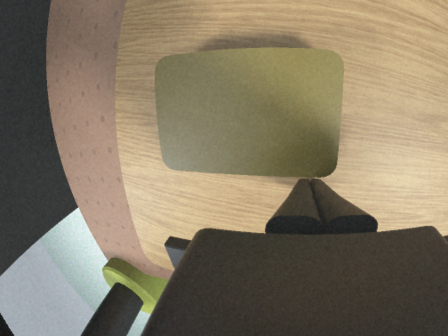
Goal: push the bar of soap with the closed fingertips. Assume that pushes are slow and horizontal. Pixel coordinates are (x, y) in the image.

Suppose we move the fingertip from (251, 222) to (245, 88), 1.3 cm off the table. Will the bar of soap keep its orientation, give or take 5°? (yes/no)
yes
